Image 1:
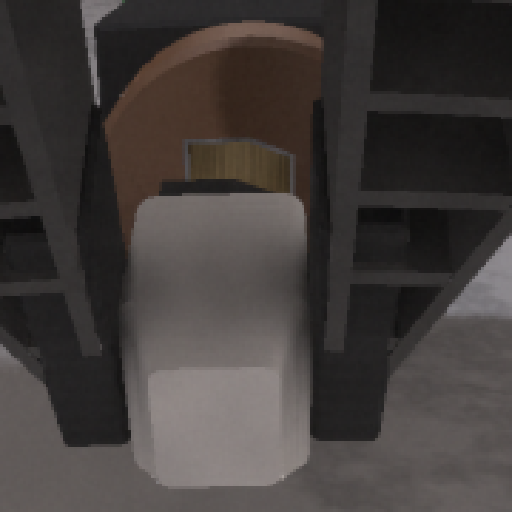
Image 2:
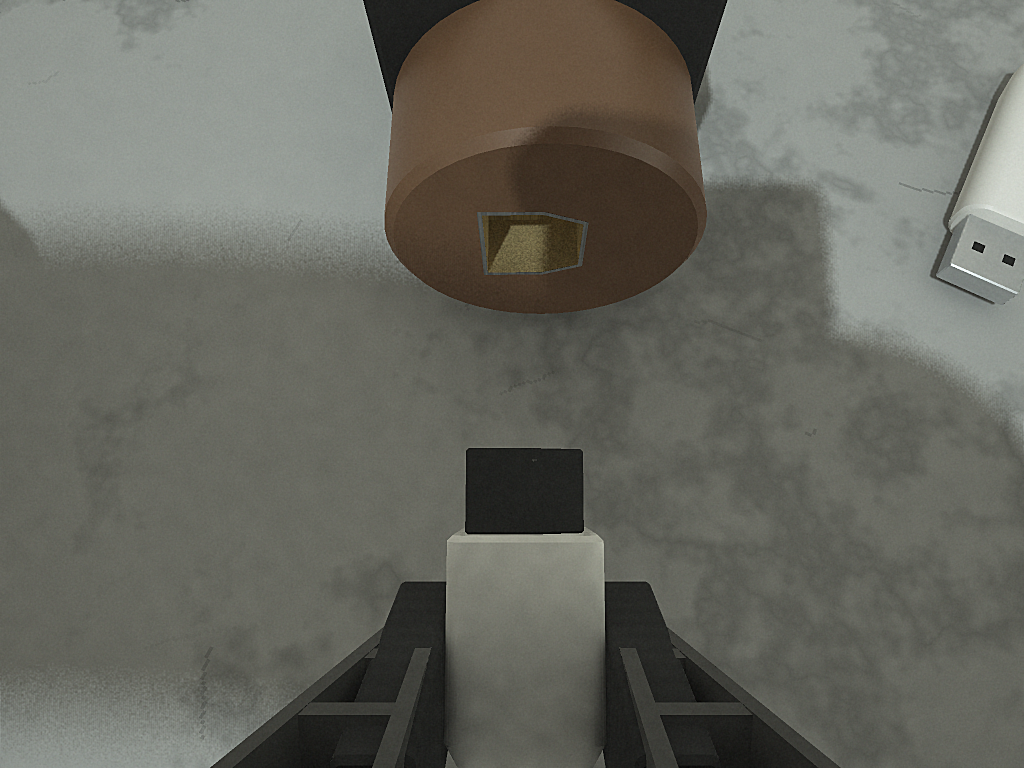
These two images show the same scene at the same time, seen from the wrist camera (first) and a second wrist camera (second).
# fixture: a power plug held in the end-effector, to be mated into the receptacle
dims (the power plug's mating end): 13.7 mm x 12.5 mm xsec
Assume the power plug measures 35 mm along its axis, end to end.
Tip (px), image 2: [525, 451]
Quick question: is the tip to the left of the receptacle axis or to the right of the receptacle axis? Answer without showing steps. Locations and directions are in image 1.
Left
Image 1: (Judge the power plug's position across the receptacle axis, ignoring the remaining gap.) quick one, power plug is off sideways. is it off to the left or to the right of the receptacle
to the left
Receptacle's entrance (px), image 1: [240, 193]
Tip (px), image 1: [225, 234]
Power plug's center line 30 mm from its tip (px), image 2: [525, 726]
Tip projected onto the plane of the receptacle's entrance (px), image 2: [523, 233]
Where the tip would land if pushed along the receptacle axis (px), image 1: [230, 172]
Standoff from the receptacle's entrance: 29.6 mm
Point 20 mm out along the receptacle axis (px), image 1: [238, 235]
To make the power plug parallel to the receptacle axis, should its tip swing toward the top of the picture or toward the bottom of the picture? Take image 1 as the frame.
Down
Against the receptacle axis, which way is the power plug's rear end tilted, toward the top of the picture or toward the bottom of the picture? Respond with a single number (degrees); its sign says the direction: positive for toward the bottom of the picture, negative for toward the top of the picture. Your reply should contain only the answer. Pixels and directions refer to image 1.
11.7
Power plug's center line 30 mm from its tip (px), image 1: [217, 396]
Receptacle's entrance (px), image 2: [532, 245]
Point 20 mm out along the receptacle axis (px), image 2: [534, 383]
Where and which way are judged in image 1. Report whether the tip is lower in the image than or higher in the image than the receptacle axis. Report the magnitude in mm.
Higher, 2.9 mm
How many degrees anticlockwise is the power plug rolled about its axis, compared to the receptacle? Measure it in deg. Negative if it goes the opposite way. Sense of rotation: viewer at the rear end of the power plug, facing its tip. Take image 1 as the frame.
0.0
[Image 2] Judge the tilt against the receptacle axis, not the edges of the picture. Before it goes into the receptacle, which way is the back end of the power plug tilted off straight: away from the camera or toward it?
The back end is tilted 11.7° away from the camera.
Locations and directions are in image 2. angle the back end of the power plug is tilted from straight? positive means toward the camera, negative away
-11.7°
